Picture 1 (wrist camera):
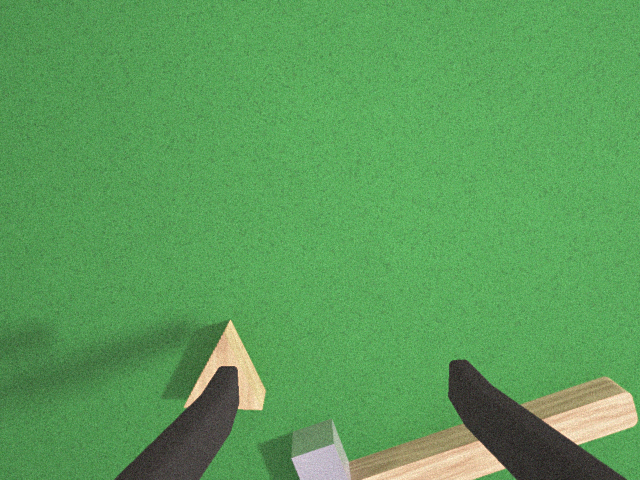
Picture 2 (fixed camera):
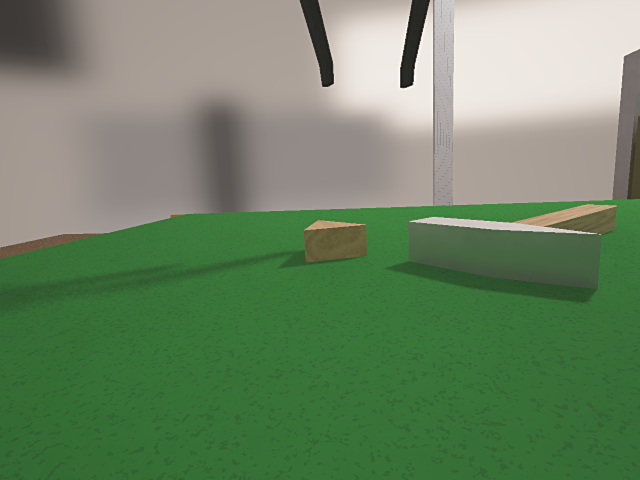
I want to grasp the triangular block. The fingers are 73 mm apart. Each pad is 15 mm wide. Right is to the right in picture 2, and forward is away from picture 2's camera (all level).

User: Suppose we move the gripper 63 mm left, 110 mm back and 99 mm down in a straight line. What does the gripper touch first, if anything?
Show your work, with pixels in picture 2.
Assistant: Path of the gripper's tip: [368, 85] to [301, 208]
Height above the table: 141 mm to 41 mm
Nothing is in the way.
Answer: Nothing
